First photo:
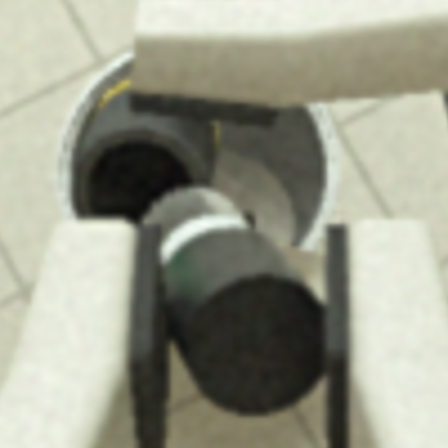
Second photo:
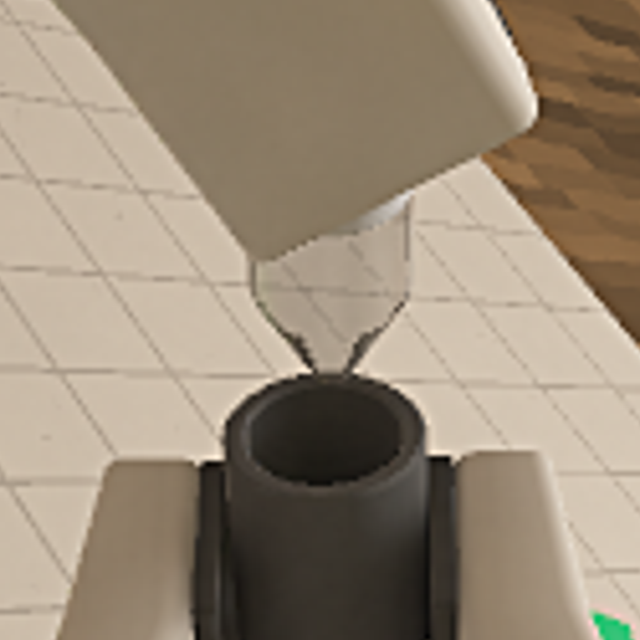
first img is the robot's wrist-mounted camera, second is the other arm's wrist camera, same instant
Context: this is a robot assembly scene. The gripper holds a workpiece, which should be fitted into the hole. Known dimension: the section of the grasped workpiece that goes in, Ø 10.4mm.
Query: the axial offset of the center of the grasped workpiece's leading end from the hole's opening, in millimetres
8.8 mm

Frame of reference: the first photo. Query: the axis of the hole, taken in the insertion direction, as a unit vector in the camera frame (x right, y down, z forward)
[-0.04, -0.33, 0.94]

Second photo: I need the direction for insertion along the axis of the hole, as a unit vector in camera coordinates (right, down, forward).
[0.02, 0.73, 0.68]

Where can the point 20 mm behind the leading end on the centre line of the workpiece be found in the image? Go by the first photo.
[215, 275]

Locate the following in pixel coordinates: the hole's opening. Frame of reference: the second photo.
[324, 431]

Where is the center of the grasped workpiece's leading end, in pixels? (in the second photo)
[331, 369]

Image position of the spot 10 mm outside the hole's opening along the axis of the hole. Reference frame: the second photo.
[317, 317]

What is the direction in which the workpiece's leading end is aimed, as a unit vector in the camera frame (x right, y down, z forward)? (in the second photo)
[-0.02, 0.55, 0.84]

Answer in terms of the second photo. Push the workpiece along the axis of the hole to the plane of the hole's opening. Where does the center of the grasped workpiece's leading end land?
[336, 469]

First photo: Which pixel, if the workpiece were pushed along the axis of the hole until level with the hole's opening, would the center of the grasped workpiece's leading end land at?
[180, 189]

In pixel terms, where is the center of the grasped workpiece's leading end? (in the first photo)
[175, 213]

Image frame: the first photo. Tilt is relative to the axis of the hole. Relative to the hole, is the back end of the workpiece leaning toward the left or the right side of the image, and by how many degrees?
Toward the right side, 13.3 degrees

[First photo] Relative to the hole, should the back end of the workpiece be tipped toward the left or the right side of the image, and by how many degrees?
Toward the left side, 13.3 degrees

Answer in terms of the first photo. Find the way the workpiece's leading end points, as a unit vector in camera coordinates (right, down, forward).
[-0.27, -0.32, 0.91]

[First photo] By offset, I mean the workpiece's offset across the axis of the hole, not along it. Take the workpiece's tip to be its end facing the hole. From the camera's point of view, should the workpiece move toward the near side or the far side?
Toward the far side.

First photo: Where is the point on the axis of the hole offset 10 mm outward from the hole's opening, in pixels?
[131, 221]

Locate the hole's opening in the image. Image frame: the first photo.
[139, 193]
